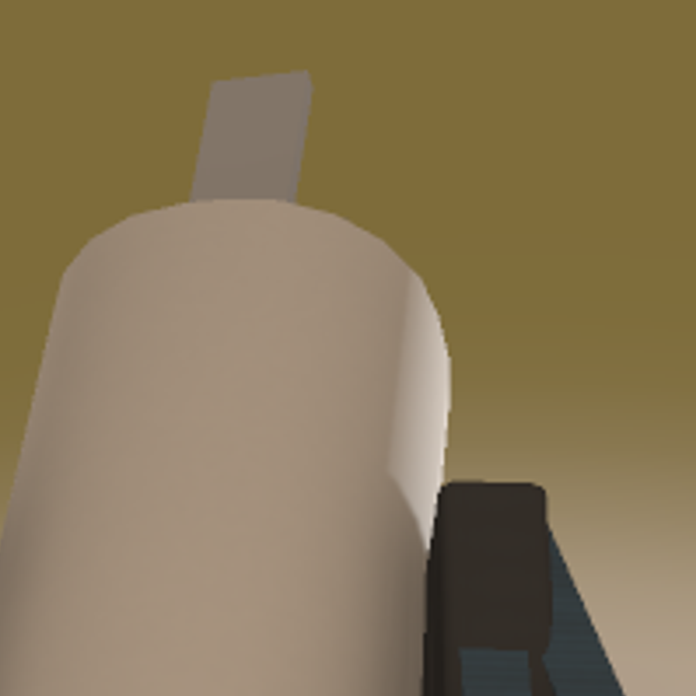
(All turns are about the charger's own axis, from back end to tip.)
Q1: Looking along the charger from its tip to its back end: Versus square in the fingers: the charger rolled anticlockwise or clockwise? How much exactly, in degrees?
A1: clockwise, 15°
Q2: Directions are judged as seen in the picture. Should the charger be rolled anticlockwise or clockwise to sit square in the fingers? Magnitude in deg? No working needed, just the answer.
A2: clockwise, 15°
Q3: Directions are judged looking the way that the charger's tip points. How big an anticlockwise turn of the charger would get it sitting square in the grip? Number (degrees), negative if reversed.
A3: -15
